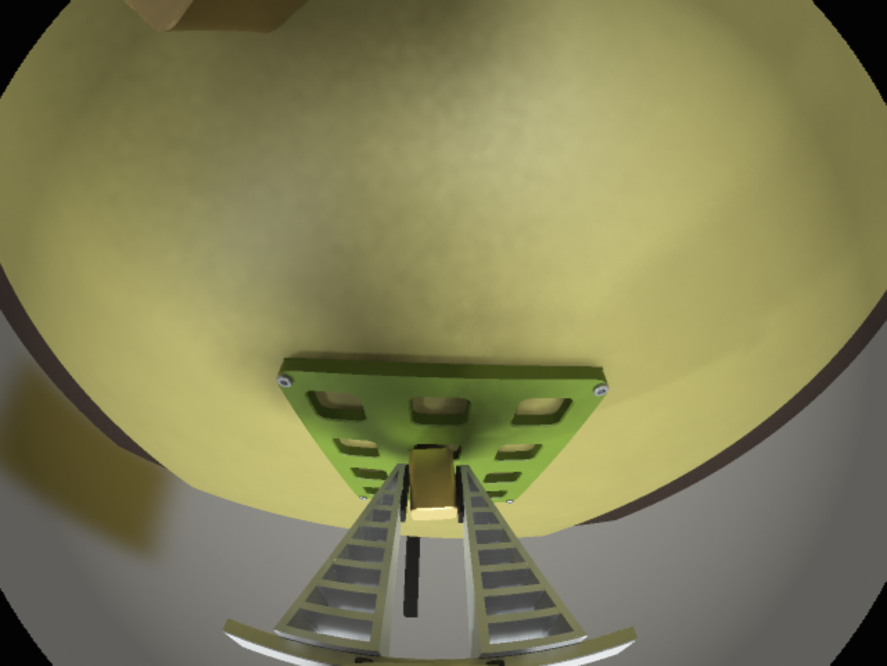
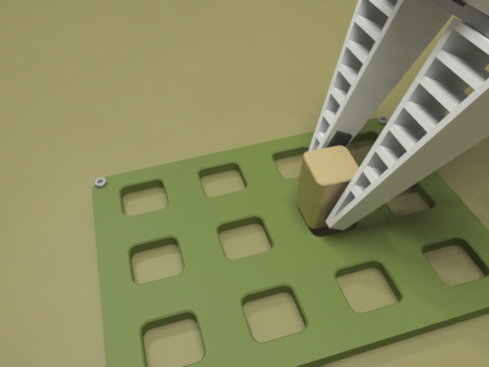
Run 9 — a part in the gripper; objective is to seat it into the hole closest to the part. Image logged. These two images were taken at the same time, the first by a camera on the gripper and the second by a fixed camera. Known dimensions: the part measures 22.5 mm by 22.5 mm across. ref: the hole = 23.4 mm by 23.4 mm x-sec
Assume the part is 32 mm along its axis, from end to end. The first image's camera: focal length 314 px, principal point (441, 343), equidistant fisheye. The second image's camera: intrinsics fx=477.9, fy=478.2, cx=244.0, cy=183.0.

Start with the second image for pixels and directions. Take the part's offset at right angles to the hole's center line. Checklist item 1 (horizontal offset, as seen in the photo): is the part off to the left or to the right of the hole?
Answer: Left
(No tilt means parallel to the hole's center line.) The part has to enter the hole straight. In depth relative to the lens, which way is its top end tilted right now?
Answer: Toward the lens
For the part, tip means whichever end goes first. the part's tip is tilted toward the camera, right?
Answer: no
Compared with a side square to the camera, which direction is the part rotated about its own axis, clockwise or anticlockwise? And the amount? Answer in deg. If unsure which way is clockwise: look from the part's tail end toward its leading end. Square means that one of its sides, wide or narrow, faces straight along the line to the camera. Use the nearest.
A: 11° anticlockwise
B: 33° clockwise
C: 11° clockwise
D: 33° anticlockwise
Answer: D
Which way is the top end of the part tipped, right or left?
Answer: It's tipped right.
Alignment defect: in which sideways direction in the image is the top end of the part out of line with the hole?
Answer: Right
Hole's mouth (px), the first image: (437, 453)
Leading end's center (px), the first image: (430, 457)
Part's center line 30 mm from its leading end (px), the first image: (434, 510)
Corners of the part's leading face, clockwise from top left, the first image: (409, 449), (451, 447), (449, 464), (411, 465)
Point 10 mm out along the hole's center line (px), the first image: (437, 471)
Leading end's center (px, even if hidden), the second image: (322, 208)
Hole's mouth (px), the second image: (327, 215)
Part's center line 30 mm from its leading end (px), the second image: (331, 167)
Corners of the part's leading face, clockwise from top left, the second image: (294, 197), (332, 189), (350, 220), (310, 229)
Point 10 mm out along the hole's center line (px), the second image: (329, 201)
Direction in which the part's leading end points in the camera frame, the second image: [-0.03, 0.68, 0.73]
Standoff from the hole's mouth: 1 mm
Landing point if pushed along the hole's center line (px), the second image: (321, 210)
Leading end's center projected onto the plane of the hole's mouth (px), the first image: (430, 454)
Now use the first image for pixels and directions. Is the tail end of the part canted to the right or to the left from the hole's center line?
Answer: Right
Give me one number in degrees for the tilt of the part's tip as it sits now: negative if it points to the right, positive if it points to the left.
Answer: +5°
